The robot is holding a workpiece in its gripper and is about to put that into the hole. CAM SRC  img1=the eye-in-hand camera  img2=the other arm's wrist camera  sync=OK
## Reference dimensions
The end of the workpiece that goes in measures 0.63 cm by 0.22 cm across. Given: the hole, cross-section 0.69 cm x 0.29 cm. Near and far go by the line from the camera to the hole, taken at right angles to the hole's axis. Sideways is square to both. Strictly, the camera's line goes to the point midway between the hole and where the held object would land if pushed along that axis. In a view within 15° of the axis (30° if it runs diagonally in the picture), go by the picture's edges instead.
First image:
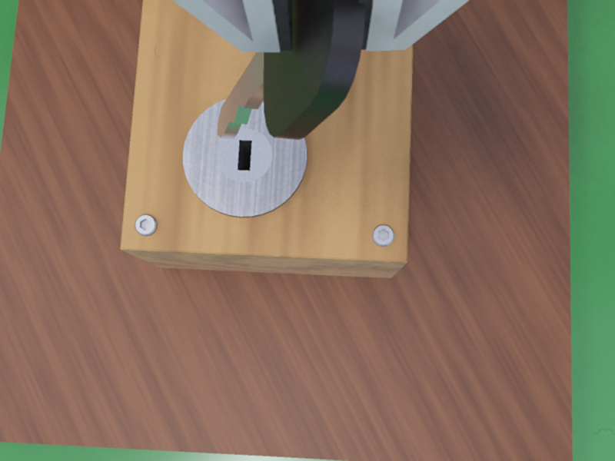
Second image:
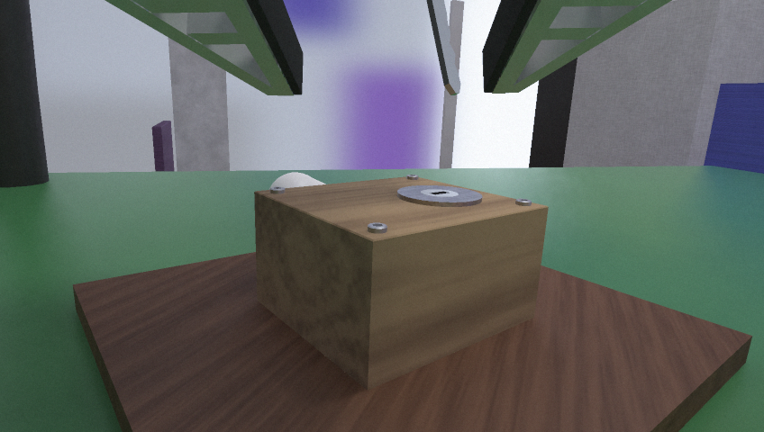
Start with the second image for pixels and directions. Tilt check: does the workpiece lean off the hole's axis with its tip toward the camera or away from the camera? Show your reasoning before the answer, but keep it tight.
If it were straight, the workpiece would be seen about 91° from end-on
It's seen about 103° from end-on
Its top leans 103 - 91 = 12° away from the camera, so its tip points toward the camera
Answer: toward
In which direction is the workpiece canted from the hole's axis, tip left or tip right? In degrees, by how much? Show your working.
Tip at (455, 94)
20 mm back along its center line: (442, 32)
If it were straight, that would be at (460, 26)
The difference has a component of 17.4 px left
At about 3.25 px/mm, that's 17.4 / 3.25 = 5.4 mm
Its top leans asin(5.4 / 20) = 16° that way, so its tip points right
Answer: right, 16°
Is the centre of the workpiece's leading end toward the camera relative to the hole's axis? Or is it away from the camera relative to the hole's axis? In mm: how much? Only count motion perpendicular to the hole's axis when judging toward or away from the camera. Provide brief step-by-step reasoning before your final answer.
The second image: tip at (455, 94), hole at (439, 193)
The first image: tip at (223, 130), hole at (244, 155)
Let g be the gap along the axis, d the offset away from the second image's camera, and s the offset to the right in the second image
s ≈ 2.7 mm
In the second image it looks 31.3 mm out along the axis: 0.98 g + 0.19 d = 31.3
In the first image it looks 5.5 mm out along the axis: 0.29 g - 0.92 d - 0.28 s = 5.5
Solving: g = 31.3 mm, d = 3.1 mm
Answer: away, 3.1 mm
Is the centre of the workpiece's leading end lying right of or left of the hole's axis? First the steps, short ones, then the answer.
Tip at (455, 94), hole at (439, 193)
Gap along the axis ≈ 31.4 mm
Pushed straight in, it lands at (447, 191)
Its miss has a component of 8.2 px right
Scale that way ≈ 3.07 px/mm
Offset = 8.2 / 3.07 = 2.7 mm
Answer: right
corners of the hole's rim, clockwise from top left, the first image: (239, 139), (252, 140), (250, 170), (237, 170)
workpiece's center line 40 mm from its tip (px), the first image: (292, 34)
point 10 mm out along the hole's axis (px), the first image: (239, 142)
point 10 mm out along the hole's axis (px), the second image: (441, 162)
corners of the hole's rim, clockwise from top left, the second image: (428, 193), (443, 191), (450, 192), (435, 194)
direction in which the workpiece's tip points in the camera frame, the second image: [0.20, 0.98, -0.02]
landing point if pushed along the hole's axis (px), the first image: (244, 172)
